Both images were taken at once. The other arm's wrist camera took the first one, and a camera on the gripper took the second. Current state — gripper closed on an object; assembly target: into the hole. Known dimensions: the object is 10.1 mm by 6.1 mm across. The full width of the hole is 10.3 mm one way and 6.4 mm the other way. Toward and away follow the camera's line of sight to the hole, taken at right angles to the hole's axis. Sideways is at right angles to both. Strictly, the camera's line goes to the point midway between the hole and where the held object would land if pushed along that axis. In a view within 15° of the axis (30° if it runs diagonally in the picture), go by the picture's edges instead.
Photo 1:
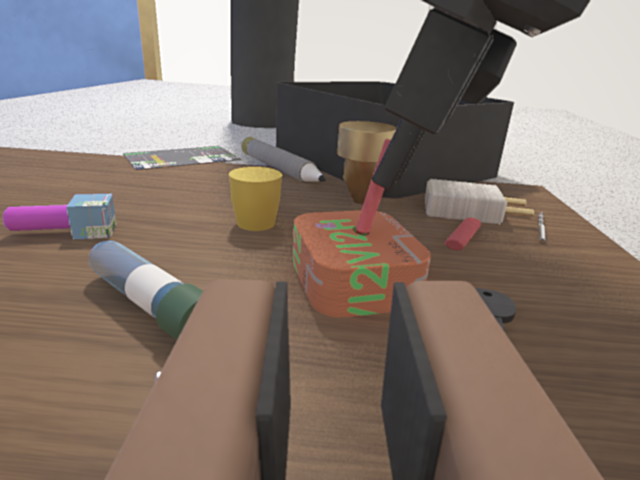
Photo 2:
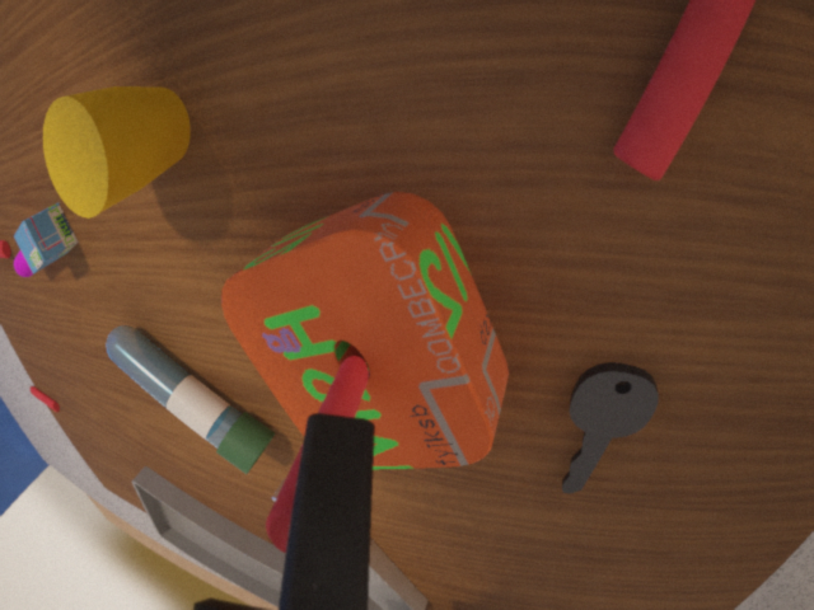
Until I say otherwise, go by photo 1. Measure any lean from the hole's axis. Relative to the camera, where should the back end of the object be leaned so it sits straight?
Toward the camera

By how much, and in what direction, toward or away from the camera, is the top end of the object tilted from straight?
10° away from the camera

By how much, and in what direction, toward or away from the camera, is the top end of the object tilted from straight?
10° away from the camera

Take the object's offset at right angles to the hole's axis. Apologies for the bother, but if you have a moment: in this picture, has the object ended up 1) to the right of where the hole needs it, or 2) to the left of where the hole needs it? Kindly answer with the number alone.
1

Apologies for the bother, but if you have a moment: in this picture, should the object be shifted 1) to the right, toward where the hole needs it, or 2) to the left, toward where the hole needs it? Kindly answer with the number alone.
2

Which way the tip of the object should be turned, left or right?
It should be turned to the right.

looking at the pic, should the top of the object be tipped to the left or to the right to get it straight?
left

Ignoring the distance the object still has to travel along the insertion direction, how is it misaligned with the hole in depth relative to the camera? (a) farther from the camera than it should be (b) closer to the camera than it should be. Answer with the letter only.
b

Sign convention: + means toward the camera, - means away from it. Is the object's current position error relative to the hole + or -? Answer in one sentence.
The error is +.

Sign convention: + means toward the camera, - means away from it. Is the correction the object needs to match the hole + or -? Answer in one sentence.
The correction is -.
